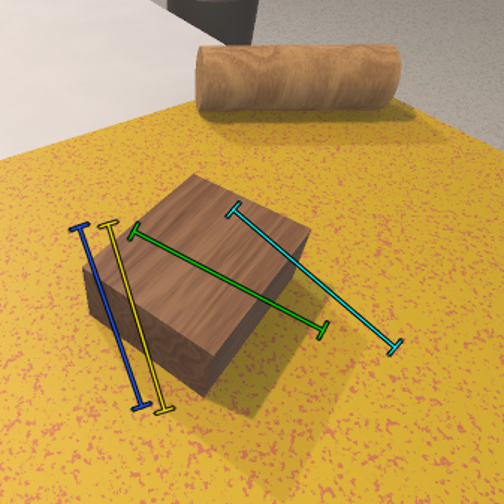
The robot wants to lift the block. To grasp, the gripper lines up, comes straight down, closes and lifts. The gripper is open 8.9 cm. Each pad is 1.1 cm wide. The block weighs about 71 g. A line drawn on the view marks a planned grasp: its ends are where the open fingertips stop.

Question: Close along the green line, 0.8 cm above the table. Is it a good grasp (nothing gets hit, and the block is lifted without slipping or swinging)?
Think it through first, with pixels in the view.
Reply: Open fingertips: (133, 231) and (322, 330)
Way in: clear.
The fingers overlap it by 2.2 cm from their tips.
Width at the pads: 5.6 cm
Once gripped, the pads press on it head-on.
Weight: about 71 g
Center of mass: (197, 272), 0.9 cm horizontally from the middle of where it's gripped
The pads can hold that.
Answer: Yes
